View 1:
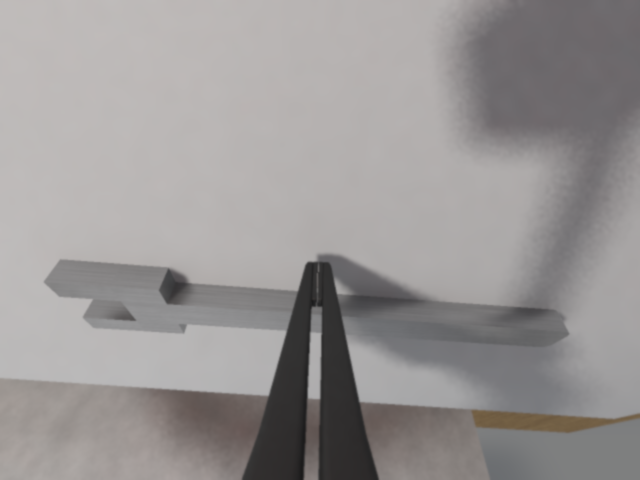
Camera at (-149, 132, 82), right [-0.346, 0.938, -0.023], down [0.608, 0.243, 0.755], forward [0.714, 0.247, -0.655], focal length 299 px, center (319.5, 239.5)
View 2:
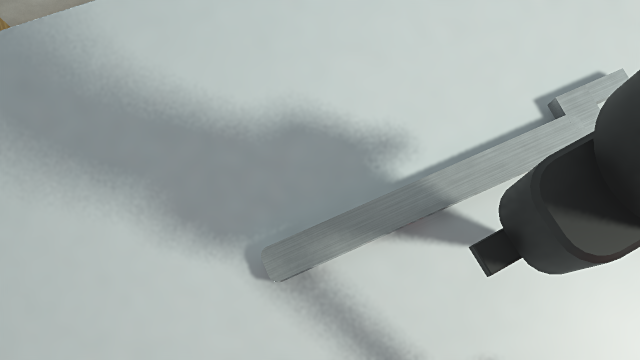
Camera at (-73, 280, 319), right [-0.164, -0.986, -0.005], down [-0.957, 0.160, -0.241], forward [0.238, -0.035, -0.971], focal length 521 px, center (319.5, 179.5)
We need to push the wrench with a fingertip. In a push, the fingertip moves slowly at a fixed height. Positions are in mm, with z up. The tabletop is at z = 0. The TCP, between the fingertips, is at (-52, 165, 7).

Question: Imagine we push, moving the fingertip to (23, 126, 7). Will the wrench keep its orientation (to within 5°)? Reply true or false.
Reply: false

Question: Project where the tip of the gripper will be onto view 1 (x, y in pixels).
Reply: (209, 322)

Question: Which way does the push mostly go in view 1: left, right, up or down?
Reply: left

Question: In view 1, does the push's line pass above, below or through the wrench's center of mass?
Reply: Above it

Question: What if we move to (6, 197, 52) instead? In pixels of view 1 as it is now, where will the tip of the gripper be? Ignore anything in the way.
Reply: (337, 420)

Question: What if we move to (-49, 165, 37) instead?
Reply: (313, 337)

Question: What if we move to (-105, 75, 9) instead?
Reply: (14, 48)
